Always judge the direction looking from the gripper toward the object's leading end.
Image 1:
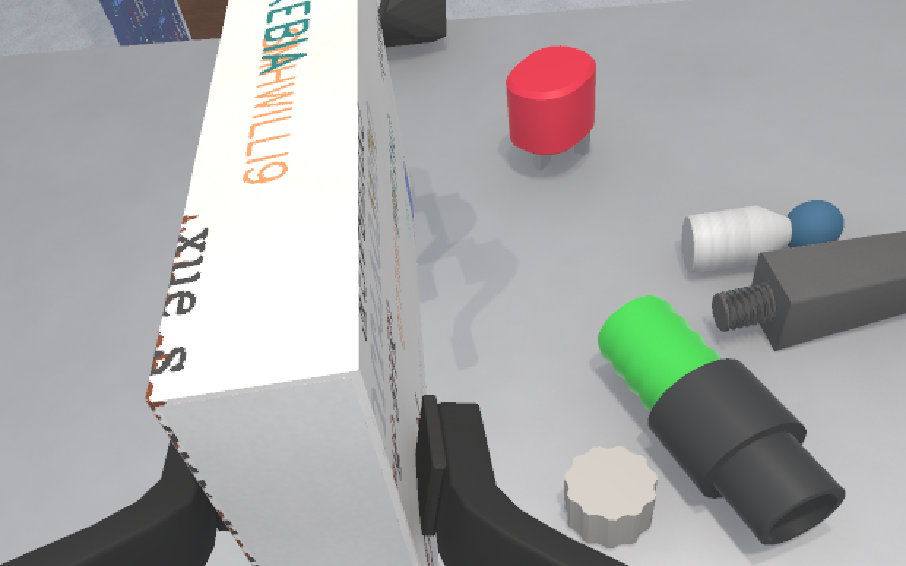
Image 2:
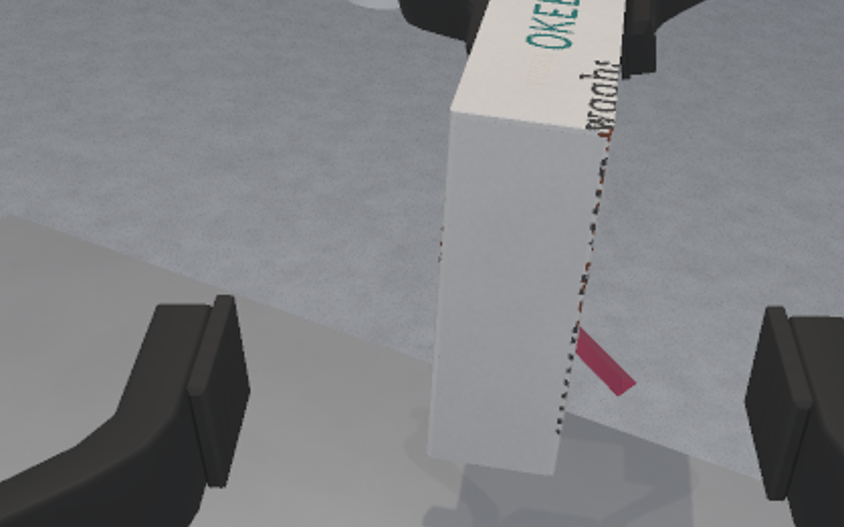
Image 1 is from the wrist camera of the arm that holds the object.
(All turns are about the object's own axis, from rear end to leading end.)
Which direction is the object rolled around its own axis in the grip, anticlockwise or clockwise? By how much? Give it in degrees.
15 degrees anticlockwise
